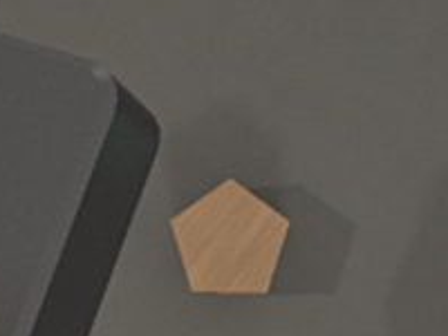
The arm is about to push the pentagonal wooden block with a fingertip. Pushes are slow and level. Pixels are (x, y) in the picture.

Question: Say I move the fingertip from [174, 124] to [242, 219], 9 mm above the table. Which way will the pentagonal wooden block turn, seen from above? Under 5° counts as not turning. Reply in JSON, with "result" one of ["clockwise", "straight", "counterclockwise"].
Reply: {"result": "clockwise"}

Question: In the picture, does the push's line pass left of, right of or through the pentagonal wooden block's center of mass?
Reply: Right of it
